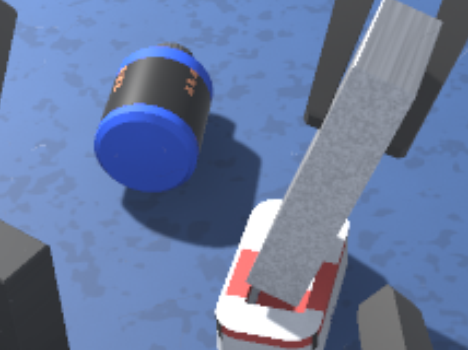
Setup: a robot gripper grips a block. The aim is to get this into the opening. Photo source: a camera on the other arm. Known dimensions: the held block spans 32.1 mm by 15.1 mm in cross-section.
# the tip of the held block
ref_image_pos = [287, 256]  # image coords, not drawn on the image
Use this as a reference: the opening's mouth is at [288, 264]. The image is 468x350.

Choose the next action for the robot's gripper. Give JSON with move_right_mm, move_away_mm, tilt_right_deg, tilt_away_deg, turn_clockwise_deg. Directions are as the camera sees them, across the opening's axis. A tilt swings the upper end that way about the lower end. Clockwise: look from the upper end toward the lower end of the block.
{"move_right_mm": 0.1, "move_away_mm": 0.3, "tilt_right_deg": -20, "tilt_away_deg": 3, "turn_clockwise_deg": -3}
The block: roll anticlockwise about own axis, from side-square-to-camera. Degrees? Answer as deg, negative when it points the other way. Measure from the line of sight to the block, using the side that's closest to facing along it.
3
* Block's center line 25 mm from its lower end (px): [320, 194]
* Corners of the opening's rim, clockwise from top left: [273, 219], [329, 227], [303, 313], [243, 302]
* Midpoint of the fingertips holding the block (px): [353, 137]
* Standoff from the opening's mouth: 3 mm
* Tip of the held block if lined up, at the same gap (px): [287, 255]
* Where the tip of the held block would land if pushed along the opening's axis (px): [287, 265]
